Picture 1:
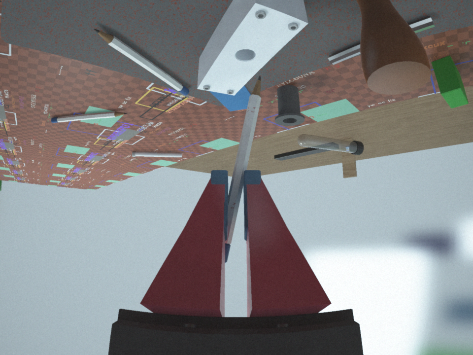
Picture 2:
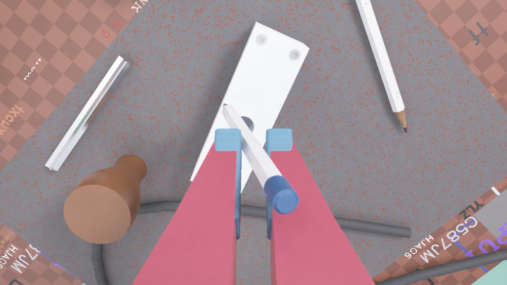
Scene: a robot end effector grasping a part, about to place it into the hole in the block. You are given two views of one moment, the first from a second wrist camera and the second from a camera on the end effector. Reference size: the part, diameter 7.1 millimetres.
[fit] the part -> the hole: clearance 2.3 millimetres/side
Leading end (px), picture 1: (259, 75)
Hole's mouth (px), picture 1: (245, 55)
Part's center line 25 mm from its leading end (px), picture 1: (252, 111)
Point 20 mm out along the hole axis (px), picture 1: (246, 84)
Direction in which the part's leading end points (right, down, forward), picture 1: [0.21, -0.97, 0.14]
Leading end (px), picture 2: (224, 104)
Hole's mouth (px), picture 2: (242, 127)
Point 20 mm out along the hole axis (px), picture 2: (241, 139)
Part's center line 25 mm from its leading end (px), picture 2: (231, 116)
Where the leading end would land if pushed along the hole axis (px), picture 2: (224, 101)
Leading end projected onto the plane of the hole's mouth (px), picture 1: (259, 68)
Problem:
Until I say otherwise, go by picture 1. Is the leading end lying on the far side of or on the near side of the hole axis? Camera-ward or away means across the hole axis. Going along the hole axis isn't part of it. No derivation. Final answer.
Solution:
Far side
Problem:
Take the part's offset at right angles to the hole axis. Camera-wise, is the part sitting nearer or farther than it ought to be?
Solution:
farther
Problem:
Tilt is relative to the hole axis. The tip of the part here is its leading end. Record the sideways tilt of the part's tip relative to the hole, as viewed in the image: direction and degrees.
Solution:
Right, 12°
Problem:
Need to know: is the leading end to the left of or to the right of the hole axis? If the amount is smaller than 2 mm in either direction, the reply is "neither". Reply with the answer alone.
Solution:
Right
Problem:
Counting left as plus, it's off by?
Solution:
-8.2 mm
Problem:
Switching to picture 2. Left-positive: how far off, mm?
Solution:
11.7 mm
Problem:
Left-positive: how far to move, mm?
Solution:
-11.7 mm
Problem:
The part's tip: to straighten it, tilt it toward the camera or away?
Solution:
Toward, by 3°.
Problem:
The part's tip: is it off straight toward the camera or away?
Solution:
Away, by 3°.
